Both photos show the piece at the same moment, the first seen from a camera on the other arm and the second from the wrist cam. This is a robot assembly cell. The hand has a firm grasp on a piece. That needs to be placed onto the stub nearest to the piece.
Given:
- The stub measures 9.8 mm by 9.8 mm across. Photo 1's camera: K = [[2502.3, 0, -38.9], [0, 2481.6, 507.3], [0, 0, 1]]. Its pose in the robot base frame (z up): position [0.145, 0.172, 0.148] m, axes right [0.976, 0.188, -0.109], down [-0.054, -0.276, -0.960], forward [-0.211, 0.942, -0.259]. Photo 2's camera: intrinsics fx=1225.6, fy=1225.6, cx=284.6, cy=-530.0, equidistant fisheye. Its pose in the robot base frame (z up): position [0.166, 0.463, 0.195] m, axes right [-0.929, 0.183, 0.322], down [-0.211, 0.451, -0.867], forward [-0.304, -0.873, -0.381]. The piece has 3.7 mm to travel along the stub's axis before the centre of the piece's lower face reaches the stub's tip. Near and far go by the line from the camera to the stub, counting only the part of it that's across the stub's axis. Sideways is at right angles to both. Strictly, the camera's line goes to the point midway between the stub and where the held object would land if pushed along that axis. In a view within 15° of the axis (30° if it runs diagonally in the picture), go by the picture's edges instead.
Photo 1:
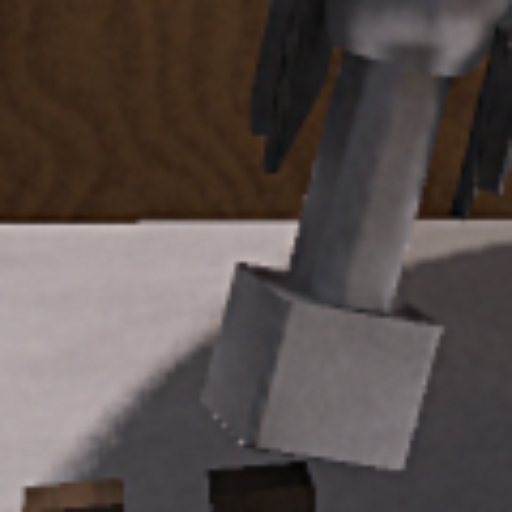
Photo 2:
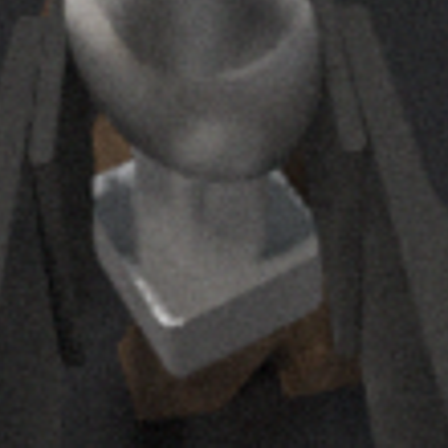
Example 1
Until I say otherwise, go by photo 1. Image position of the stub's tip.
(259, 477)
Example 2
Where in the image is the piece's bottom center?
(299, 437)
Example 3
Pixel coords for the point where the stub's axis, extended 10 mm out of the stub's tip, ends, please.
(251, 378)
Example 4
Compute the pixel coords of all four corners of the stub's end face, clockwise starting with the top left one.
(207, 469), (306, 460), (314, 485), (211, 495)
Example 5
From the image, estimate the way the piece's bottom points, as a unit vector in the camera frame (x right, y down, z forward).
[-0.21, 0.94, 0.27]
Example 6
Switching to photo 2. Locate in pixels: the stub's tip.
(235, 287)
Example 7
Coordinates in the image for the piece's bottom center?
(207, 278)
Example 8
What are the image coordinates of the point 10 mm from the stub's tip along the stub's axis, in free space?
(266, 243)
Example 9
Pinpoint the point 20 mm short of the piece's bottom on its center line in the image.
(201, 190)
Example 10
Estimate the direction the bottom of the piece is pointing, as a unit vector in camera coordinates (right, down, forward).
[-0.02, 0.87, 0.49]
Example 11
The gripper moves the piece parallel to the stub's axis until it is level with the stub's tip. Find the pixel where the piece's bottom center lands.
(197, 294)
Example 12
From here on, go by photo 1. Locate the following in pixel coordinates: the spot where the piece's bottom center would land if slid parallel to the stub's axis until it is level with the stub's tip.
(302, 473)
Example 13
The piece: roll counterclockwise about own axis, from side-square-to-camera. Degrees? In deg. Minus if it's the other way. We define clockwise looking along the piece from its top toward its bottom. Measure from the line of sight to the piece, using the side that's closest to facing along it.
+22
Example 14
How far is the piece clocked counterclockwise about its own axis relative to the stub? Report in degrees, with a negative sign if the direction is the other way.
+14
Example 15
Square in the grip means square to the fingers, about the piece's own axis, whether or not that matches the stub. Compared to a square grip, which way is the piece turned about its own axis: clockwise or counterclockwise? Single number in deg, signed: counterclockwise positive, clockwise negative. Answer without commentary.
+27
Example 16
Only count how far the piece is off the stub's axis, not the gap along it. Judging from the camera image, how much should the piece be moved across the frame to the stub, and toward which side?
4 mm toward the left
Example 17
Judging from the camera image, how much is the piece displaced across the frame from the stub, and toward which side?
4 mm toward the right
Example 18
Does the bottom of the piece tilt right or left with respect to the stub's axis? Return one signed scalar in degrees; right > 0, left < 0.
-18
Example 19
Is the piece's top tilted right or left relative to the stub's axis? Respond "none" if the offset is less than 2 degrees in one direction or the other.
right
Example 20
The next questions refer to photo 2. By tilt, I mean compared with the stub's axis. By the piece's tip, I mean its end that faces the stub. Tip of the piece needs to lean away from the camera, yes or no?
No
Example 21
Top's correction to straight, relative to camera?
13° away from the camera.
